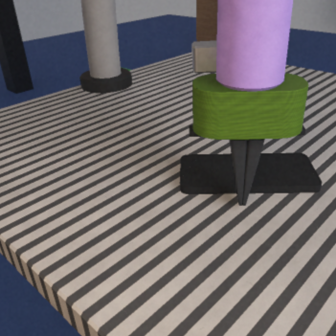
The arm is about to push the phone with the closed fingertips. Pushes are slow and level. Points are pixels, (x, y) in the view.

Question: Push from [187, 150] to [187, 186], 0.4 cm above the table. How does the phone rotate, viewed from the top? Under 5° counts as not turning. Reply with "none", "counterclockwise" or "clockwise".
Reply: counterclockwise
